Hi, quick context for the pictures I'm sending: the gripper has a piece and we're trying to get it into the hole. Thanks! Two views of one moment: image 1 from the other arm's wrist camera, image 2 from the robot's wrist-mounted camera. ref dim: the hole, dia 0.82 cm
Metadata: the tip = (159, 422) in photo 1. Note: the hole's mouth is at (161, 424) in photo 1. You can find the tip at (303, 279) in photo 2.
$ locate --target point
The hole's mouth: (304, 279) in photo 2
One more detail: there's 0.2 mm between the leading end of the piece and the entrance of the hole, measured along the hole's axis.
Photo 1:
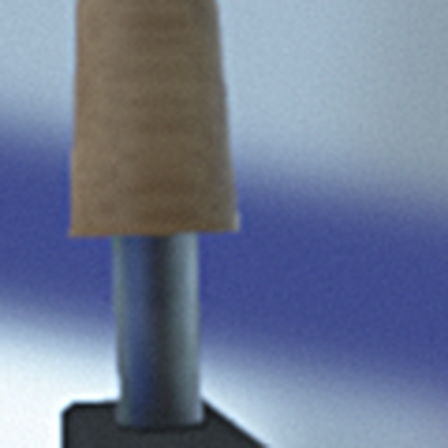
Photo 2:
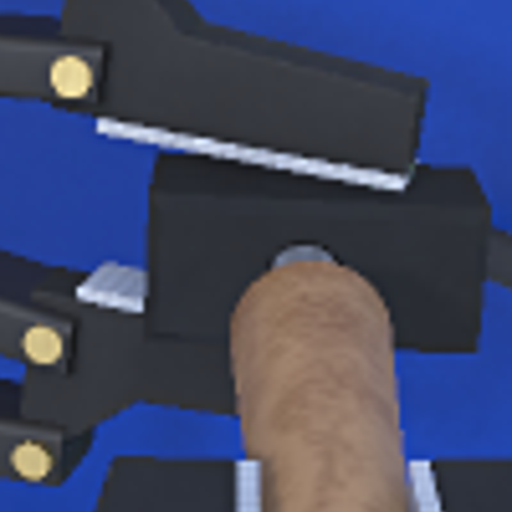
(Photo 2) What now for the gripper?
It's lined up and straight, so slide it straight in.

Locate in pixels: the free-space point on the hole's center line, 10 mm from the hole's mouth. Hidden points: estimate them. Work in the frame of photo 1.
(158, 315)

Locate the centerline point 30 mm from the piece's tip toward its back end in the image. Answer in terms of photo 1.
(150, 91)

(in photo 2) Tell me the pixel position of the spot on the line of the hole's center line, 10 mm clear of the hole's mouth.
(308, 312)

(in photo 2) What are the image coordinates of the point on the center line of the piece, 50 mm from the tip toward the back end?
(328, 488)

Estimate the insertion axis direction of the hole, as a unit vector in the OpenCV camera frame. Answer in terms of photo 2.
[-0.04, -0.19, 0.98]

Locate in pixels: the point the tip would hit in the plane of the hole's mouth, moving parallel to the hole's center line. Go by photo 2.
(303, 278)

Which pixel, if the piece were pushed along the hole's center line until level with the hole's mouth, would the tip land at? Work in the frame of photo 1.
(159, 424)
